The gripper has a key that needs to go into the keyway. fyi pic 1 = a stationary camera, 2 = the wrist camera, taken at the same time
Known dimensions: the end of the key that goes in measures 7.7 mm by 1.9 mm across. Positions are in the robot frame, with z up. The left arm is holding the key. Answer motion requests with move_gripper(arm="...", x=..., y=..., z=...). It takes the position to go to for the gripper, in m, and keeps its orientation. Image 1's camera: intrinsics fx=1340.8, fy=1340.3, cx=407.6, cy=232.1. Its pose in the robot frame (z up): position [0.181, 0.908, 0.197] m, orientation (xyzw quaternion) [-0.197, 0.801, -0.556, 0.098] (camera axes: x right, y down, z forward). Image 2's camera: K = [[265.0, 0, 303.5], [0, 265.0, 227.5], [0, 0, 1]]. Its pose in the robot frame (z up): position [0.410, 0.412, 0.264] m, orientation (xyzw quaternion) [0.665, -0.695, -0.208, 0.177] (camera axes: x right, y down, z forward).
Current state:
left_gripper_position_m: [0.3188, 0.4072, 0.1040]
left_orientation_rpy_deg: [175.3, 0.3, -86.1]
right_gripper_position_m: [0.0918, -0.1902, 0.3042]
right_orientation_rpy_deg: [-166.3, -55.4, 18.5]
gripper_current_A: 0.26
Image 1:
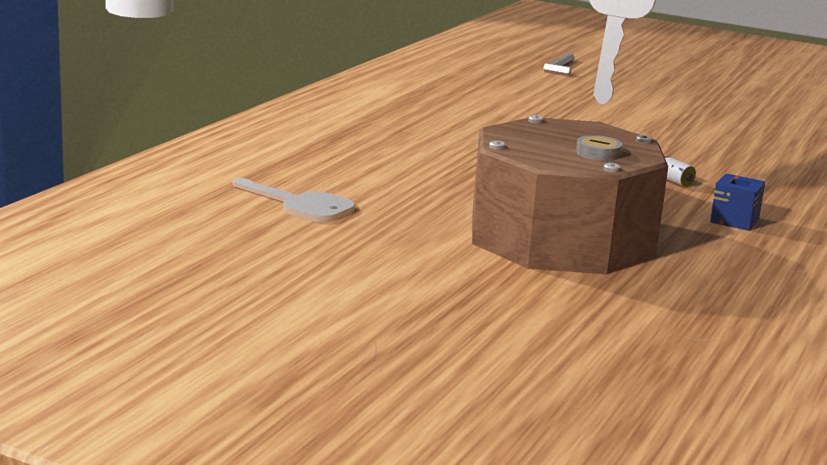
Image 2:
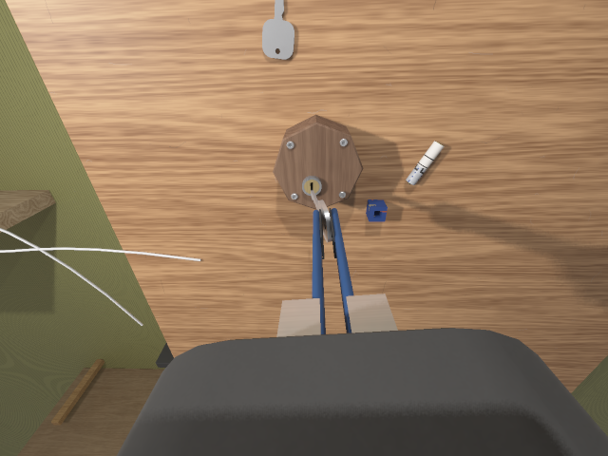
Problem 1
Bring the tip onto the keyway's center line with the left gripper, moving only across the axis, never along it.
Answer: move_gripper(arm="left", x=0.3179, y=0.4073, z=0.1040)

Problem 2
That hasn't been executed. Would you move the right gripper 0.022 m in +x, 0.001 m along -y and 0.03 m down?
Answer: move_gripper(arm="right", x=0.1138, y=-0.1912, z=0.2742)
